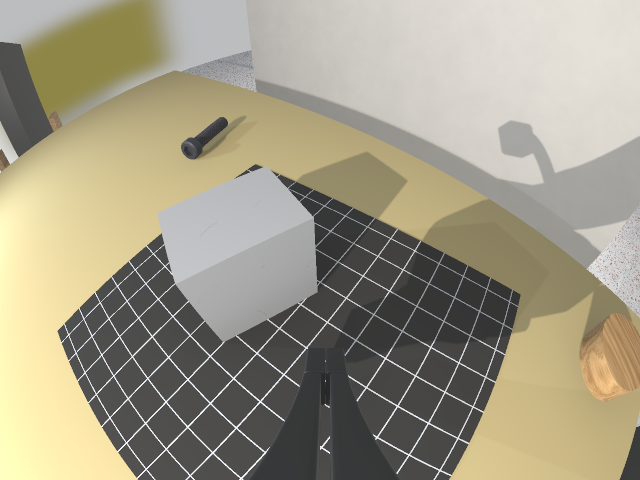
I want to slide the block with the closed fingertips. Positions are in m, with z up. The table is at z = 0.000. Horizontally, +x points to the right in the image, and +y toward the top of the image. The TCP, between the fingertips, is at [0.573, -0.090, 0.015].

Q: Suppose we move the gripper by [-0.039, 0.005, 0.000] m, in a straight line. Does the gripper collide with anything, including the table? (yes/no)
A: no
